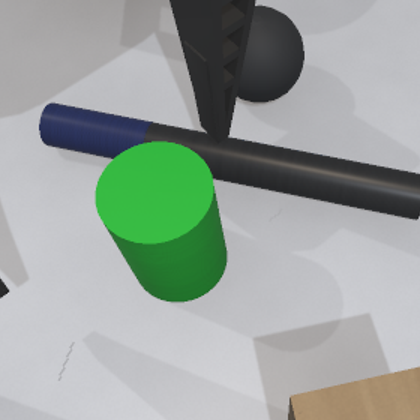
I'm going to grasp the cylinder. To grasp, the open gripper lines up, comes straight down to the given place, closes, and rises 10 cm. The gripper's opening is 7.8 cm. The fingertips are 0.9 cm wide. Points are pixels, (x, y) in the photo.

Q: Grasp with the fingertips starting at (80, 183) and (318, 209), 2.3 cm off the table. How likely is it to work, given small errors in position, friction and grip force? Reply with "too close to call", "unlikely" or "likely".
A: too close to call
